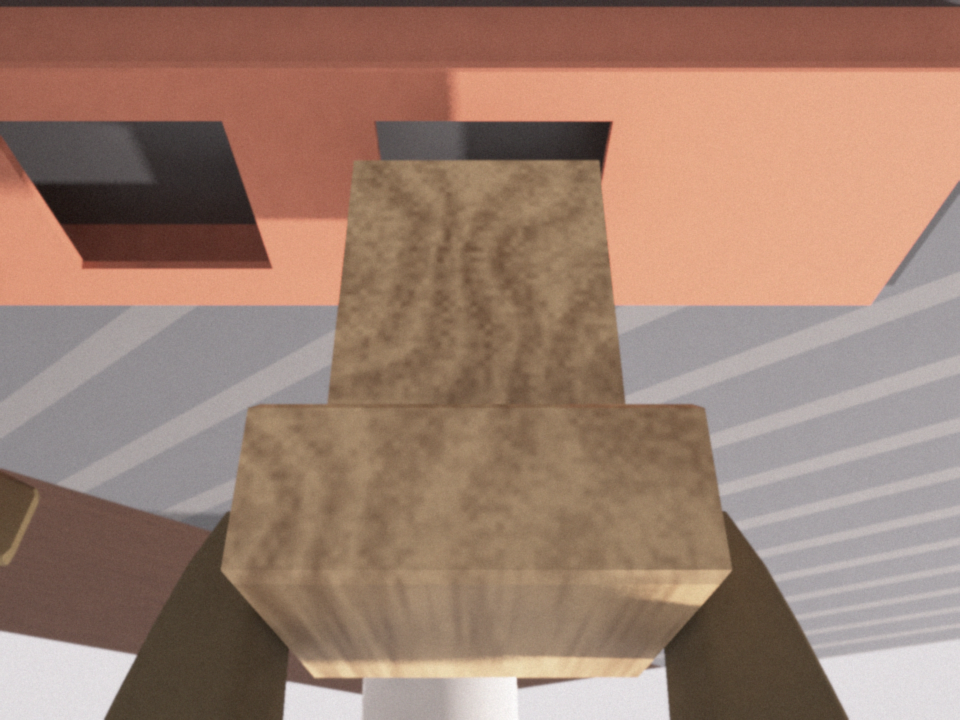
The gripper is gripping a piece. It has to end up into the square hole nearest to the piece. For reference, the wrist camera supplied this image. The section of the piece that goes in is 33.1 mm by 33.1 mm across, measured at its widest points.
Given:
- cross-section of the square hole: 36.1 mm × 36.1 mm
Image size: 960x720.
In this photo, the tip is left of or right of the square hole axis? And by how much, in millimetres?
left, 2.5 mm

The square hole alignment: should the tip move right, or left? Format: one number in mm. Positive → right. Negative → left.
2.5

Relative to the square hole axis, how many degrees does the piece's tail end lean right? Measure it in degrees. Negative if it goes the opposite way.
0.0

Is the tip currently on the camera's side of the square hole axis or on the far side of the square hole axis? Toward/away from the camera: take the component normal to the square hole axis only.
camera's side

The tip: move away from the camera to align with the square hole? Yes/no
yes

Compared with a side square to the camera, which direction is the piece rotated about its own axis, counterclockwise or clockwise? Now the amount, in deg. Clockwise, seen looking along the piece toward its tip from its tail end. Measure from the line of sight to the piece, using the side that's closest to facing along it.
0.0°
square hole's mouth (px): (491, 203)
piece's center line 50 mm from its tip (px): (476, 556)
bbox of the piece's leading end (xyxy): [361, 160, 591, 296]
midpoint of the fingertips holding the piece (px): (476, 526)
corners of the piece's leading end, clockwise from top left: (361, 160), (591, 160), (569, 296), (383, 296)
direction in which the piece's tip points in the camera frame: [0.00, -0.85, 0.53]
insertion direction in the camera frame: [0.00, -0.85, 0.53]
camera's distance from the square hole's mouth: 14.0 cm
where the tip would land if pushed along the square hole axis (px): (476, 170)
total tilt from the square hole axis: 0.0°
